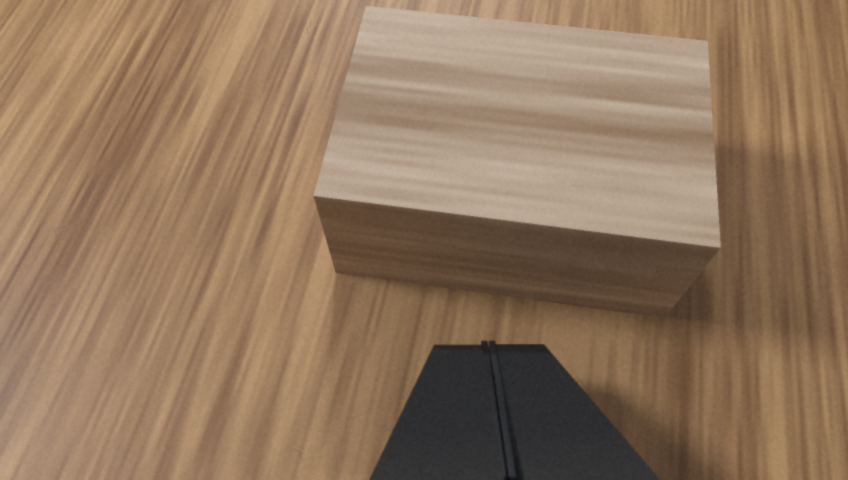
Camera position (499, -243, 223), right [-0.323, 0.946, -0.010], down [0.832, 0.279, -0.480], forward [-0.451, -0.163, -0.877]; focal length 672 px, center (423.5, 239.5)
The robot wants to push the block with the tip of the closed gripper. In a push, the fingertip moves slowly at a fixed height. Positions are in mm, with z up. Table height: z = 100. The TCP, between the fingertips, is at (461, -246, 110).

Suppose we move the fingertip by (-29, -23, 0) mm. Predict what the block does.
It slides, and turns clockwise by about 25° (seen from above).

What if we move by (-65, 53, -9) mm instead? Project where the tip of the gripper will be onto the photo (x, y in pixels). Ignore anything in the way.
(799, 176)

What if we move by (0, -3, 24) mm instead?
(479, 304)
